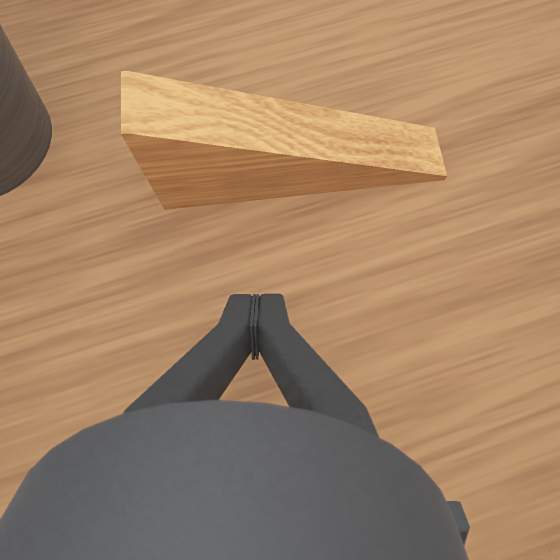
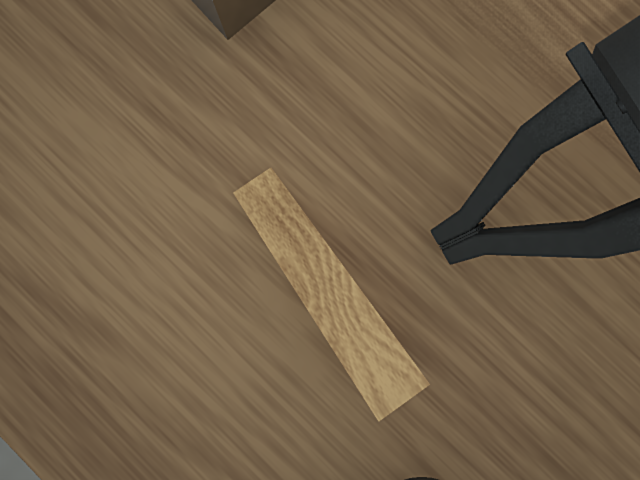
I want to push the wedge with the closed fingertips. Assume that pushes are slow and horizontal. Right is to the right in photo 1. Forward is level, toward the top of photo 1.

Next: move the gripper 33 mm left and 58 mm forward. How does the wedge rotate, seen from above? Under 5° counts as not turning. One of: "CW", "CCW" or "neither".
CW

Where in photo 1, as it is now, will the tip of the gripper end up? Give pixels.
[174, 166]

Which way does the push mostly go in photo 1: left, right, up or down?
up

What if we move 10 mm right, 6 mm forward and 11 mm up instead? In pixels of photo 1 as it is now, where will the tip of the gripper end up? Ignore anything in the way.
[284, 285]
